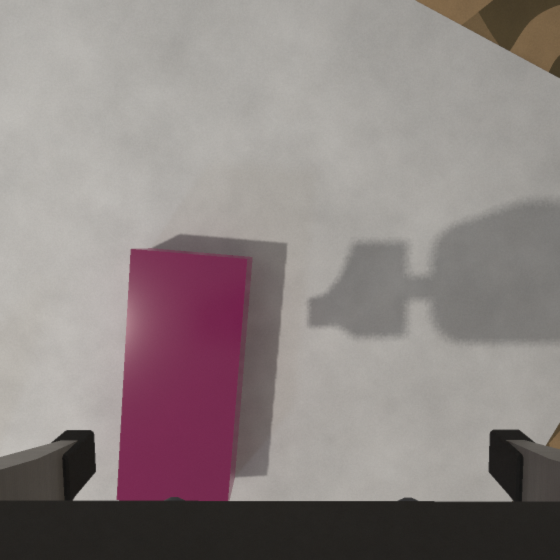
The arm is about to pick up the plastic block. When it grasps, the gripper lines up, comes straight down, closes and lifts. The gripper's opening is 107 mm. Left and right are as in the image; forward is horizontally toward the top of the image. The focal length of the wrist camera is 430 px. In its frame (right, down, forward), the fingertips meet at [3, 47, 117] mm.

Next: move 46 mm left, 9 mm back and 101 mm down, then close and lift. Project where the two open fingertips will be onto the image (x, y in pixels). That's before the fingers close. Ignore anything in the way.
[95, 373] and [303, 372]

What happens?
It's held firmly, and lifts cleanly.

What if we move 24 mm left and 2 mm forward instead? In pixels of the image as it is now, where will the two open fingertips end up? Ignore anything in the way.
[7, 443] and [397, 443]

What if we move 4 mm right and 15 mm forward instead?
[107, 396] and [504, 395]

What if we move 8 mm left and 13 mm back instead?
[70, 495] and [457, 495]
